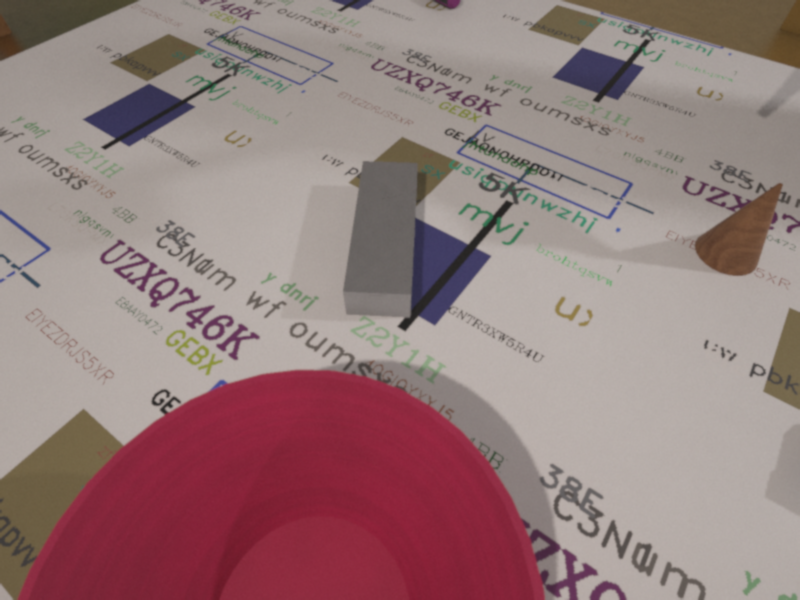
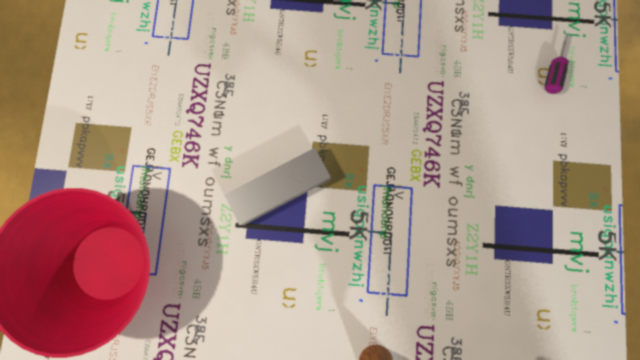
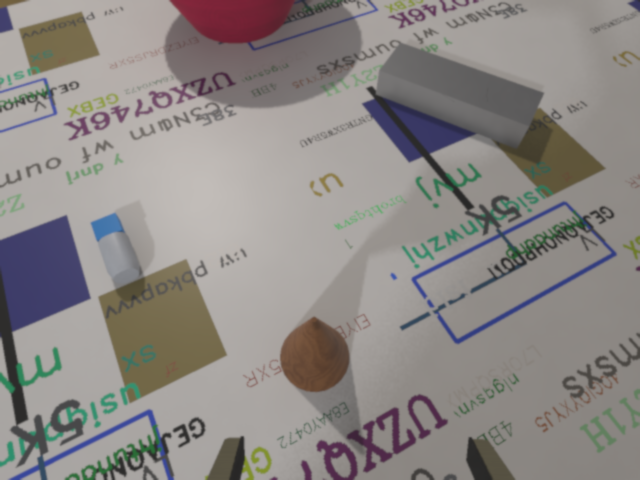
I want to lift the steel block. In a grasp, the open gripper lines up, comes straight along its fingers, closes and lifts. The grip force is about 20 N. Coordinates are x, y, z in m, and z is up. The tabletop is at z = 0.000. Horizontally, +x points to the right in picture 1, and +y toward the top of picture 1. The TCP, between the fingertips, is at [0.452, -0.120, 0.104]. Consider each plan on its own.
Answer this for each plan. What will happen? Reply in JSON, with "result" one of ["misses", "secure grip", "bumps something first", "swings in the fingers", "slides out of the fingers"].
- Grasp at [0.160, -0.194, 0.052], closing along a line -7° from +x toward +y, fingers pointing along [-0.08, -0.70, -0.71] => {"result": "misses"}
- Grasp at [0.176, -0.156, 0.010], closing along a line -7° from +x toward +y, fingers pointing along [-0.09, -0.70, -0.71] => {"result": "secure grip"}
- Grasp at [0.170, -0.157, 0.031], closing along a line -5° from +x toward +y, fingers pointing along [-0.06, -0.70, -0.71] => {"result": "misses"}
